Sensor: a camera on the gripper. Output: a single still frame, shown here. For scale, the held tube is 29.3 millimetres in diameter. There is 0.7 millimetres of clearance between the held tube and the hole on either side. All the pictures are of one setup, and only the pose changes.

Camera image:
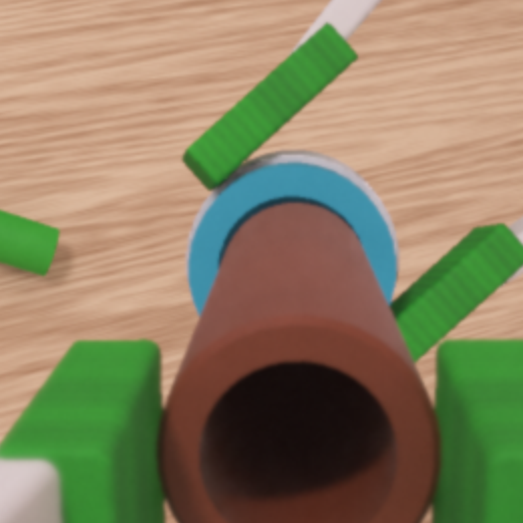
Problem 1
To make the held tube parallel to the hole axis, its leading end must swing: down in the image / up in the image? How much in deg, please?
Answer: 0°
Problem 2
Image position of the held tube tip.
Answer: x=294, y=276
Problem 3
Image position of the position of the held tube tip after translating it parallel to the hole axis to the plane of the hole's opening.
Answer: x=294, y=271

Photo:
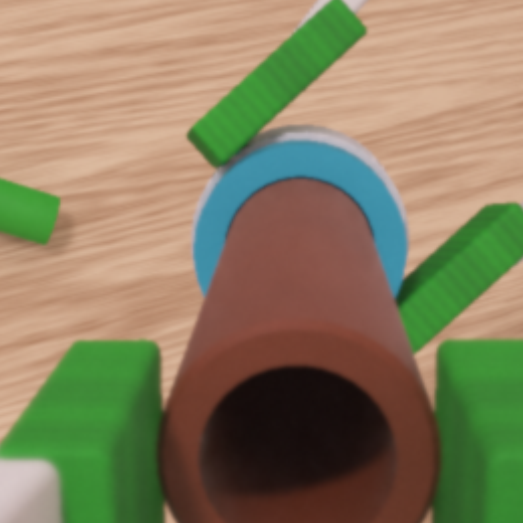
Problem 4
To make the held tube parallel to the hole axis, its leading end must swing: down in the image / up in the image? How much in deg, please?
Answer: 0°
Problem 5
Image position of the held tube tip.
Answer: x=299, y=252
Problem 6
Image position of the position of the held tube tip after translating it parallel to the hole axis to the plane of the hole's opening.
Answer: x=299, y=250

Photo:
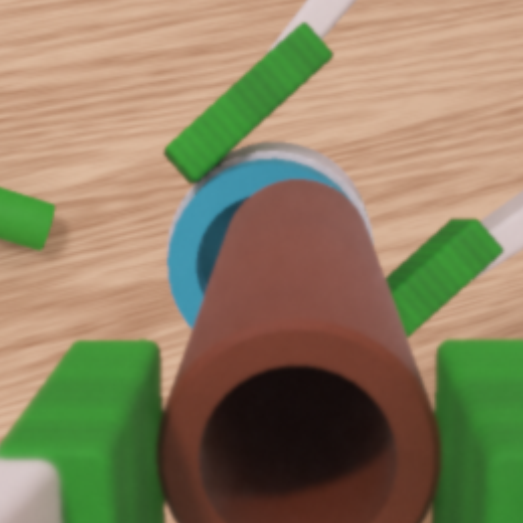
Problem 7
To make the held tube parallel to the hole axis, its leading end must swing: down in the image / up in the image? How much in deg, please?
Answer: 0°
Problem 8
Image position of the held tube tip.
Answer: x=297, y=252
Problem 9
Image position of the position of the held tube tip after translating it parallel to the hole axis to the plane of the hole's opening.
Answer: x=298, y=241

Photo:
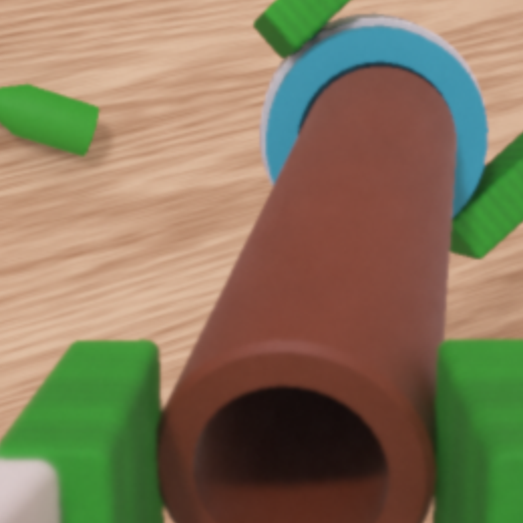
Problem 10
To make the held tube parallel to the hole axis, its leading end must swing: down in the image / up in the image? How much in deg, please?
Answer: 7° down
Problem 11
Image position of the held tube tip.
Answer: x=379, y=143
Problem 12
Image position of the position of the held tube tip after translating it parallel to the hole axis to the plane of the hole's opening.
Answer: x=378, y=141
